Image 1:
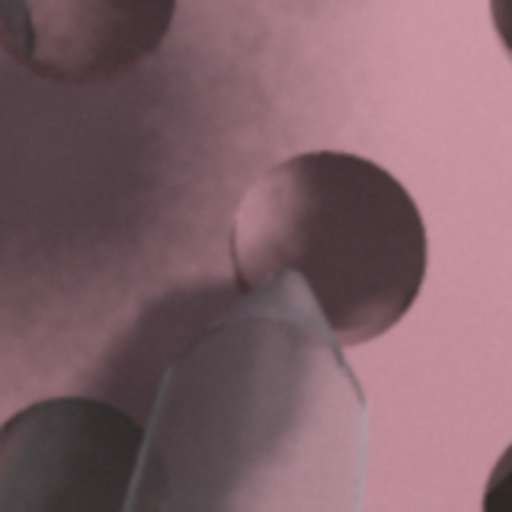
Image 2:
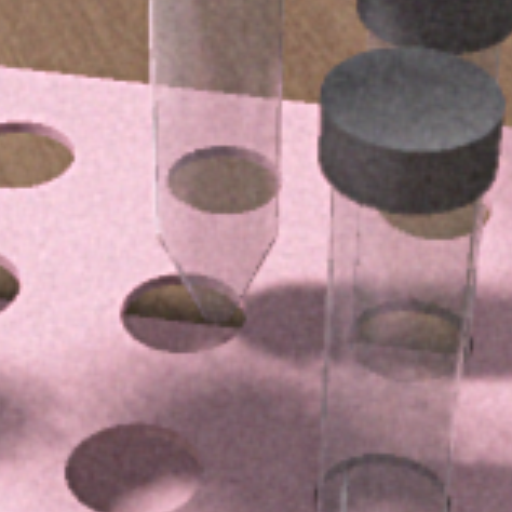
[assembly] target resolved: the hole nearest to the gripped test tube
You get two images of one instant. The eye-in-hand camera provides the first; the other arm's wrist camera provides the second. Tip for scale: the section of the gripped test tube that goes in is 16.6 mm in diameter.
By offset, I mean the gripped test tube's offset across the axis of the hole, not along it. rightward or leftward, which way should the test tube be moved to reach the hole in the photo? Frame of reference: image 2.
leftward

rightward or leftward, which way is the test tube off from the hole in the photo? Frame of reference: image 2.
rightward

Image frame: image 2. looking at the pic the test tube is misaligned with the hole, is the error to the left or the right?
to the right

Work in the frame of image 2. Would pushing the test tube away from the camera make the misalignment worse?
No

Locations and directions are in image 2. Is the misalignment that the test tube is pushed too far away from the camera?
No

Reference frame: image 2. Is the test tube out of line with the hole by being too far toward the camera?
Yes
